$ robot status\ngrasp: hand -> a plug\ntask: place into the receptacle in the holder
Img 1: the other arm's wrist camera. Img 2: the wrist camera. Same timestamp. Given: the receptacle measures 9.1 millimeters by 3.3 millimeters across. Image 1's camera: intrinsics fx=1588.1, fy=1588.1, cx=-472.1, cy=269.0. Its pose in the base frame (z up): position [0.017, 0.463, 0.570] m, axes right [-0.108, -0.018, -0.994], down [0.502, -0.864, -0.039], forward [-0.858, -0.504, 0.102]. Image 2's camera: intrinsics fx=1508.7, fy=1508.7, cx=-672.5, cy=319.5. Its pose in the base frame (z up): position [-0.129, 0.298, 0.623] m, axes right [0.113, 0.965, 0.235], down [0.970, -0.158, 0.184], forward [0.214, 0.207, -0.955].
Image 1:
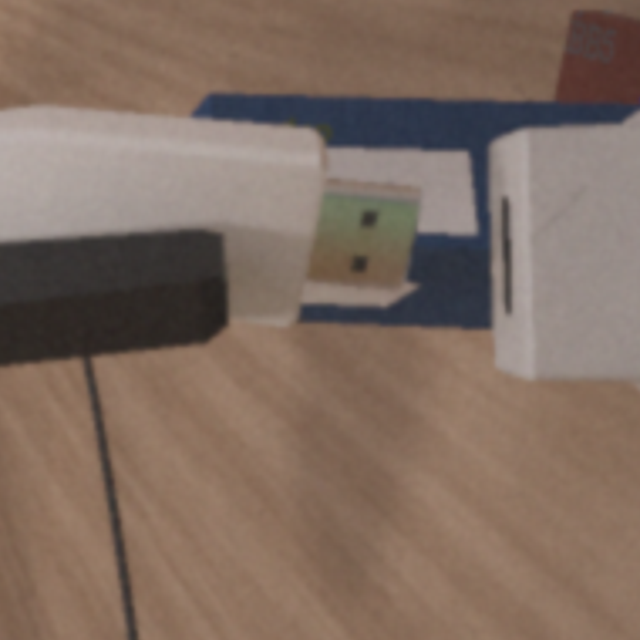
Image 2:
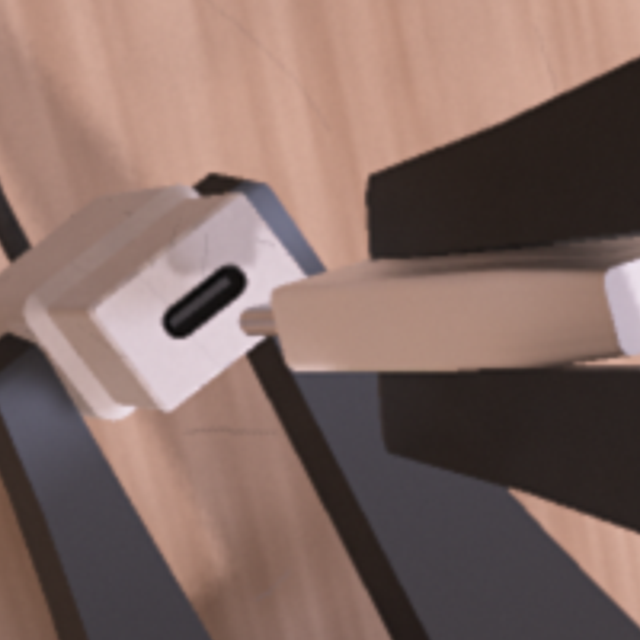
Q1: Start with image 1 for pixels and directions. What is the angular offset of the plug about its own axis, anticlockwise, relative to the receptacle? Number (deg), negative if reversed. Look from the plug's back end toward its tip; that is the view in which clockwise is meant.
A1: -23.2
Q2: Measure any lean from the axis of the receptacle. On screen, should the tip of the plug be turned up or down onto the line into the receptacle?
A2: up
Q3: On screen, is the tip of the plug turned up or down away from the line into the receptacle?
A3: down
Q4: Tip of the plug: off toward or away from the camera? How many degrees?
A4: Away, 3.3°
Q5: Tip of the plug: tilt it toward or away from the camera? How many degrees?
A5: Toward, 3.3°
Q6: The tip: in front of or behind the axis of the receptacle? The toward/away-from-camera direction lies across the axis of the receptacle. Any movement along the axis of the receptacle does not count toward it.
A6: in front
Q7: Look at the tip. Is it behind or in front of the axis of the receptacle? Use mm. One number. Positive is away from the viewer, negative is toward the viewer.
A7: -2.3
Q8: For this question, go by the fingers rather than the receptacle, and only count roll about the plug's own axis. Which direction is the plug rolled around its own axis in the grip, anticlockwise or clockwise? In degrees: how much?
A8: anticlockwise, 12.2°
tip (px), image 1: [411, 240]
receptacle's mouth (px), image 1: [507, 255]
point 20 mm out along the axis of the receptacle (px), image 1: [213, 262]
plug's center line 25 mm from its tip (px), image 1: [60, 203]
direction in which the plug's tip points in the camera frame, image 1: [0.94, 0.12, -0.31]
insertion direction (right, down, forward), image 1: [0.93, -0.02, -0.37]
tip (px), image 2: [277, 313]
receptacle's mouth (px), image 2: [204, 301]
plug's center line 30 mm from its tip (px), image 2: [630, 295]
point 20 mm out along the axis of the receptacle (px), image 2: [359, 301]
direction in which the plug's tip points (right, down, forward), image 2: [-0.17, 0.04, 0.98]
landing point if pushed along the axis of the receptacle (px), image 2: [231, 313]
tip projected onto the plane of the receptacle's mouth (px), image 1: [513, 237]
